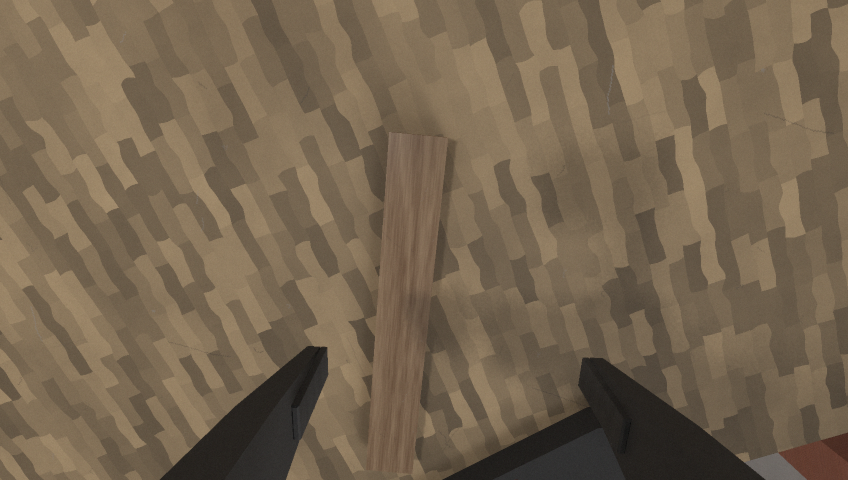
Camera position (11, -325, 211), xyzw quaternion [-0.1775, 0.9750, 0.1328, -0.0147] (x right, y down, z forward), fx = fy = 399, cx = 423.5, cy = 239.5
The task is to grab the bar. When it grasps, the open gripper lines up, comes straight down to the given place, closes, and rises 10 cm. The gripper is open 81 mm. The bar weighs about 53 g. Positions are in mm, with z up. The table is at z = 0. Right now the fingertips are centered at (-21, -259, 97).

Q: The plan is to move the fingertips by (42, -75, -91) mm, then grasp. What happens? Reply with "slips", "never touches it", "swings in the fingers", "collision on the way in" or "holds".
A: never touches it
